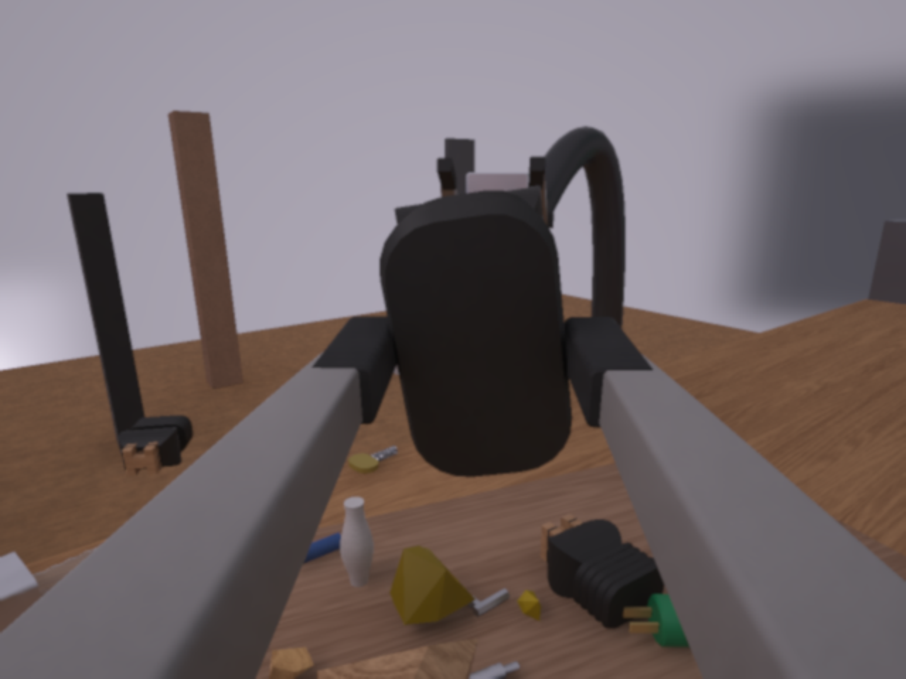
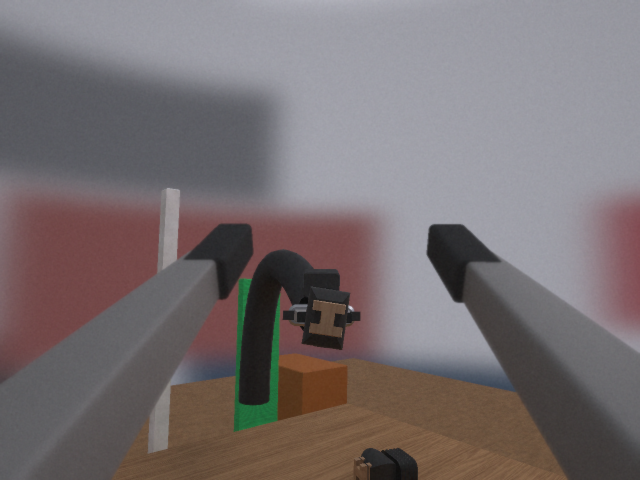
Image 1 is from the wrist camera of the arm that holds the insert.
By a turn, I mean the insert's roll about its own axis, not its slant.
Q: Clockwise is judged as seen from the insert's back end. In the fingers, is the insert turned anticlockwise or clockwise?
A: Anticlockwise
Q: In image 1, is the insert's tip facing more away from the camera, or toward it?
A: Away
